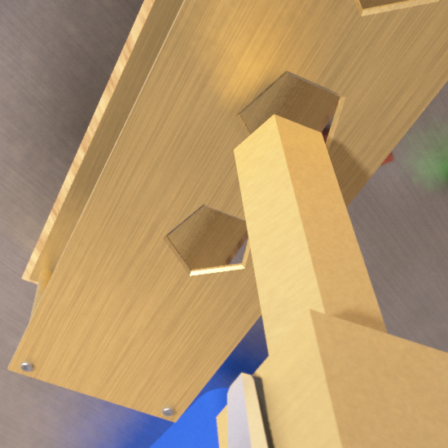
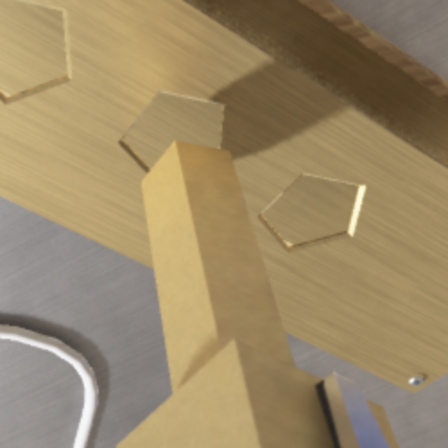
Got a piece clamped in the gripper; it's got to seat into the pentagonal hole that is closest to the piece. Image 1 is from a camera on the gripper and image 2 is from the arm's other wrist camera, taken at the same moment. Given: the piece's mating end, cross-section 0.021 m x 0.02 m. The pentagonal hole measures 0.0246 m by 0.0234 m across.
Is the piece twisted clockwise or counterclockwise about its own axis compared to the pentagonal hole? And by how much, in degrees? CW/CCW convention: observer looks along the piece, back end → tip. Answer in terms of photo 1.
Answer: 0°

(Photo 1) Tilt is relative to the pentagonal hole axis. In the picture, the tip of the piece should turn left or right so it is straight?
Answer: right

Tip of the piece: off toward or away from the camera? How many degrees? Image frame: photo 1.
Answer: Toward, 2°

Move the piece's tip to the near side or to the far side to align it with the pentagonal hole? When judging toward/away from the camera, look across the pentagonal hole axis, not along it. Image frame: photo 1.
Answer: Near side

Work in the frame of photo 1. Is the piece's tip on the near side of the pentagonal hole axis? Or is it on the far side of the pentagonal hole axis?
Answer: Far side

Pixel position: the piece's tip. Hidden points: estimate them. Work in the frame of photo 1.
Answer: (277, 150)

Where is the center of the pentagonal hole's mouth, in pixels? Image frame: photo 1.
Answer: (291, 121)

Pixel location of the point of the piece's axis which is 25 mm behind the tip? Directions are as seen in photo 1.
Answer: (293, 214)

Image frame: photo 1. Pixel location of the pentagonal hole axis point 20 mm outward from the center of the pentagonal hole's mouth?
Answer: (299, 166)

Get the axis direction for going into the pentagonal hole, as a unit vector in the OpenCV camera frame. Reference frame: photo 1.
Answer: [0.07, -0.68, 0.73]

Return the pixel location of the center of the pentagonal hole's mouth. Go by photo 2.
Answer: (177, 138)

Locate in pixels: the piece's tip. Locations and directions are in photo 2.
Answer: (188, 175)

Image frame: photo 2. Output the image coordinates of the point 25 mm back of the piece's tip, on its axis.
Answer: (203, 242)

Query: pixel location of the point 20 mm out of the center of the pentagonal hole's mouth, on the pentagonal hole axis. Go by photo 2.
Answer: (184, 191)

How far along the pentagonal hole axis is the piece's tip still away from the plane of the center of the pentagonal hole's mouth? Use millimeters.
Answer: 9 mm

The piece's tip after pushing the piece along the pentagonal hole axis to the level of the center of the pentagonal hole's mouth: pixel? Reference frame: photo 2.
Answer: (184, 153)

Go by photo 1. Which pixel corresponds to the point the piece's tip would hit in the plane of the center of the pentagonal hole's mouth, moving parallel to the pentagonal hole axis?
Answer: (274, 131)

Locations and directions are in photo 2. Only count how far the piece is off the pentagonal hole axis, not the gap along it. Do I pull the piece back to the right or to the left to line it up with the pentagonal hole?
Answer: left

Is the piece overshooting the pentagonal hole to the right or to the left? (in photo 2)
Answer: right
